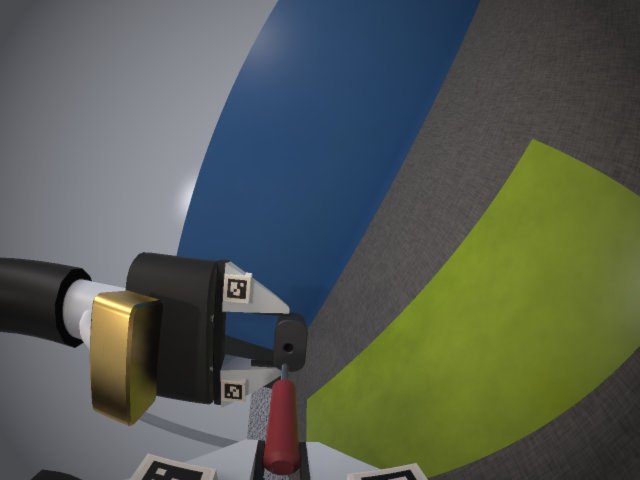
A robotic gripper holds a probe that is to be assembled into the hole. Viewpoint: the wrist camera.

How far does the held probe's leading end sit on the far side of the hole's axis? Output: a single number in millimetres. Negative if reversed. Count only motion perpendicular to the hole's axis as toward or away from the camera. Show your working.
Tip at x=285, y=363, hole at x=288, y=348
Gap along the axis ≈ 22.0 mm
Pushed straight in, it lands at x=285, y=350
Its miss has a component of 2.5 px further from the camera
Scale that way ≈ 1.39 px/mm
Offset = 2.5 / 1.39 = 1.8 mm
So: 1.8
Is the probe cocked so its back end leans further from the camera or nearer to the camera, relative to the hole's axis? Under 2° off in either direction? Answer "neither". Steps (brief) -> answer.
If it were straight, the probe would be seen about 23° from end-on
It's seen about 23° from end-on
Its back end leans 23 - 23 = 0°
So: neither
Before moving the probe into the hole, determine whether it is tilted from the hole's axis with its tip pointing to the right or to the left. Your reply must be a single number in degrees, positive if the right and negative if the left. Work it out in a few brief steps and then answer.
Tip at x=285, y=363
50 mm back along its center line: x=283, y=407
If it were straight, that would be at x=284, y=408
The difference has a component of 1.3 px to the left
At about 2.46 px/mm, that's 1.3 / 2.46 = 0.5 mm
Its back end leans asin(0.5 / 50) = 1° that way, so its tip points to the right
So: 1
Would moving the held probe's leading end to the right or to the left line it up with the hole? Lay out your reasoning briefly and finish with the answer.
Tip at x=285, y=363, hole at x=288, y=348
Gap along the axis ≈ 22.0 mm
Pushed straight in, it lands at x=285, y=350
Its miss has a component of 2.8 px to the left
Scale that way ≈ 1.52 px/mm
Offset = 2.8 / 1.52 = 1.8 mm
So: Right
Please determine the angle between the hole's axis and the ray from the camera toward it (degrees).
20
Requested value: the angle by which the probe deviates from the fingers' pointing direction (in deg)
1
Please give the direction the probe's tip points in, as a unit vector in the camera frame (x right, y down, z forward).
[-0.09, 0.07, 0.99]
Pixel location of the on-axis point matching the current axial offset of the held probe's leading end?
x=288, y=360
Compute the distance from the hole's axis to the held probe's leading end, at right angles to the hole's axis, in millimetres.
2.6
